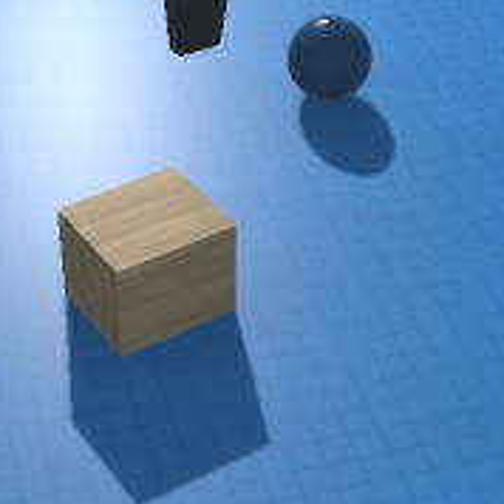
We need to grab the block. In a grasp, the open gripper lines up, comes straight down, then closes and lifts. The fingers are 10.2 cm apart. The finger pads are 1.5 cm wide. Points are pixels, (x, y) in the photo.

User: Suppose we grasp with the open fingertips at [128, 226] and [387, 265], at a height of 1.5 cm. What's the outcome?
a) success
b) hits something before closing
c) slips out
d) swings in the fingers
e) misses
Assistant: b
